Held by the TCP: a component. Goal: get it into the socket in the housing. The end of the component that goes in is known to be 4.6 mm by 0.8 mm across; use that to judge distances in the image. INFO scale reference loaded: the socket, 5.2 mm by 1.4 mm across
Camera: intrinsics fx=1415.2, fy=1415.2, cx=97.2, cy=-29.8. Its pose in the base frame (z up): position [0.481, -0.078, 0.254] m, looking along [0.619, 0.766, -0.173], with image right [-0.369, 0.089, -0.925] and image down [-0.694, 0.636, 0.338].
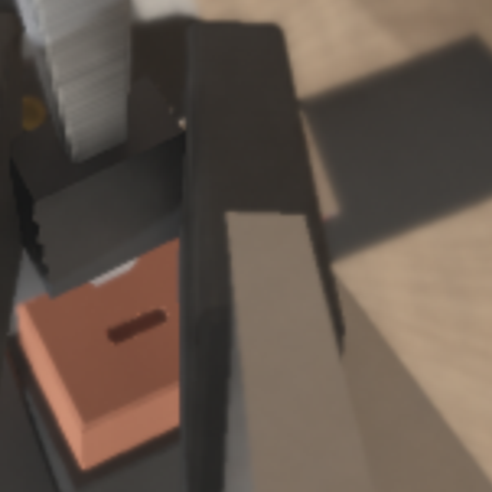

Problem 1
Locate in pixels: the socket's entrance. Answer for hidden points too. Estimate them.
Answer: (137, 324)
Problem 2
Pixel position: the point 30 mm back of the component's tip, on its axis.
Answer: (82, 54)
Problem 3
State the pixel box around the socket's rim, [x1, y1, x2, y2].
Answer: [106, 307, 168, 343]
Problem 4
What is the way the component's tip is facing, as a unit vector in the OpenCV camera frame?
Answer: [0.07, 0.60, 0.80]
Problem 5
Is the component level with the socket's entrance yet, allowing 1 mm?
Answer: No
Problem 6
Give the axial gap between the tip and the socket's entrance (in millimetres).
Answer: 11.4 mm
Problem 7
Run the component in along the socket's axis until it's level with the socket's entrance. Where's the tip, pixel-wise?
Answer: (112, 344)
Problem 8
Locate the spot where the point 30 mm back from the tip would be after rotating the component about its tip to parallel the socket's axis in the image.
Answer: (112, 21)
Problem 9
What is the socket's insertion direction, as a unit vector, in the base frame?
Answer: [0.00, 1.00, 0.09]
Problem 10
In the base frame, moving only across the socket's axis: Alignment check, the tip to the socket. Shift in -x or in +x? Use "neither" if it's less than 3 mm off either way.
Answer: neither
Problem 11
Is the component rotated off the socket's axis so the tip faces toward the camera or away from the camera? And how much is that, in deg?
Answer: Away, 5 deg
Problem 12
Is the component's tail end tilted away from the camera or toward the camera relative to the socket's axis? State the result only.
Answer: Toward
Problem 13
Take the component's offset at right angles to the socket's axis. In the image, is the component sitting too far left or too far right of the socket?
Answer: Left
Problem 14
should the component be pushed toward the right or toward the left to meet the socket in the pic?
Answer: toward the right
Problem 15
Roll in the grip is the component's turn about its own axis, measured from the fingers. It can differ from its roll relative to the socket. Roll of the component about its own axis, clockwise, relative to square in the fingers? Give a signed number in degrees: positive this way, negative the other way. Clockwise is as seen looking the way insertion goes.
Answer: -29
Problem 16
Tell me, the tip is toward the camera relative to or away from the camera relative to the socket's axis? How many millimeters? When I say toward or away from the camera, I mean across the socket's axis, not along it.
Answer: Toward, 1.8 mm
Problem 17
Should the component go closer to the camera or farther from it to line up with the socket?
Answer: Farther
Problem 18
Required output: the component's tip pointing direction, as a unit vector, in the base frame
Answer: [0.05, 1.00, 0.00]
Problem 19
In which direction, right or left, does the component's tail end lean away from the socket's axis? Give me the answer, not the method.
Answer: Left
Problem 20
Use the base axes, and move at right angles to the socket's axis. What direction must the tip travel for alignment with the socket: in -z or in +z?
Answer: -z
